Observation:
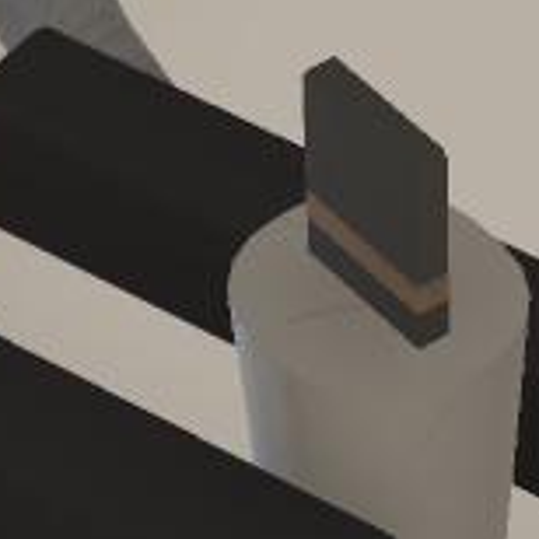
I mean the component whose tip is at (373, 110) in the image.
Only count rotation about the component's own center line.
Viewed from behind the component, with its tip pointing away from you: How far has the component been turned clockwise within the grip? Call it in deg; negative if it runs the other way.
-17

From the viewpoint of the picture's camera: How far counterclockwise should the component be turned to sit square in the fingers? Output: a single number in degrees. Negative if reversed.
17

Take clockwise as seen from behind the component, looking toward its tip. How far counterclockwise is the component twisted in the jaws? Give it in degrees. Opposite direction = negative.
17
